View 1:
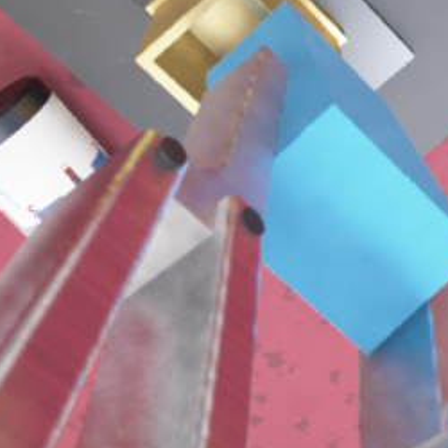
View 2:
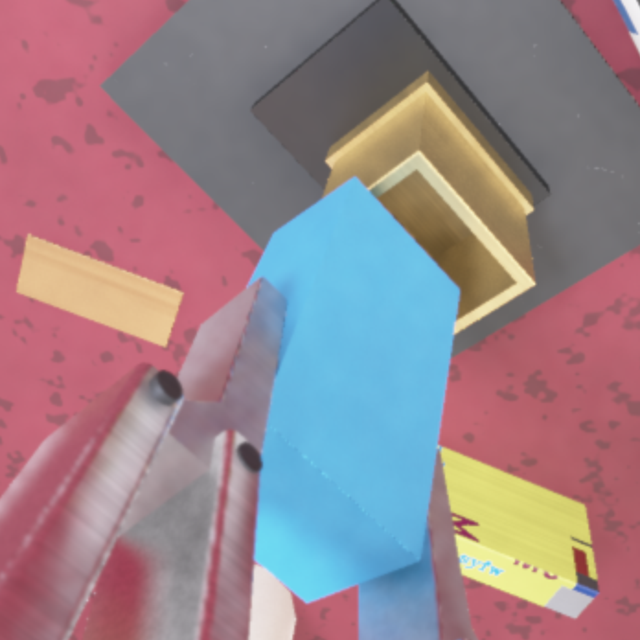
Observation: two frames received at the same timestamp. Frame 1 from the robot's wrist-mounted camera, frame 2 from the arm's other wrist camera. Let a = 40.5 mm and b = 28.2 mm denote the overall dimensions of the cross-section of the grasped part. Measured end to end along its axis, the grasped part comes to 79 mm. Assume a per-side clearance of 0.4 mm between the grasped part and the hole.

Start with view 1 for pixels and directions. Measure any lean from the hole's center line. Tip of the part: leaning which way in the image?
Left
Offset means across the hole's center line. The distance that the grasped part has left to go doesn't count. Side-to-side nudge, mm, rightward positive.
-14.3 mm
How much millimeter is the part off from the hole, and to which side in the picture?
14.3 mm to the right
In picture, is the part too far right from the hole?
Yes
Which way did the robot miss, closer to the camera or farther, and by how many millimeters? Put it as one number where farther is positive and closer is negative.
+1.1 mm
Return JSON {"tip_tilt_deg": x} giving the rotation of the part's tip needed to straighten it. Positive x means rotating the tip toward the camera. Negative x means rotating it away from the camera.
{"tip_tilt_deg": 4.7}
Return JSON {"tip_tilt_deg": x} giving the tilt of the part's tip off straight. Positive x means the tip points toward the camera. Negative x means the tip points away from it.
{"tip_tilt_deg": -4.7}
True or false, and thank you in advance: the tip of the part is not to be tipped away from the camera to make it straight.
True
